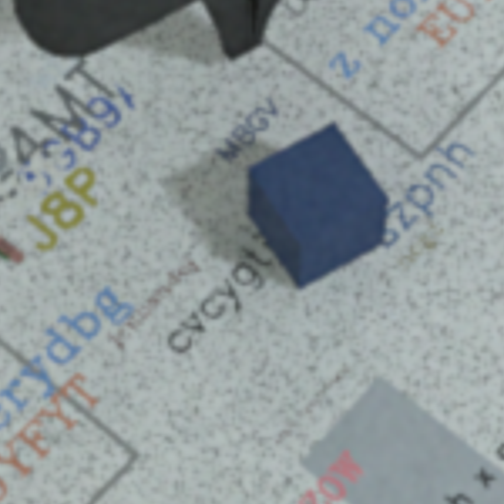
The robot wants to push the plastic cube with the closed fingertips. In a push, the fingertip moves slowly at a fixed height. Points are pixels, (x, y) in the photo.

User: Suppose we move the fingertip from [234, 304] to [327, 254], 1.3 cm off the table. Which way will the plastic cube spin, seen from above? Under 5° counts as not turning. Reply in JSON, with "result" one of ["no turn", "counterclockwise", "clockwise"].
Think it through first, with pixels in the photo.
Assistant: In the photo, it goes mostly right.
The center of mass is at [316, 206].
The push's line passes below the center of mass.
Pushing right, below the center of mass, turns it counterclockwise.
Answer: {"result": "counterclockwise"}
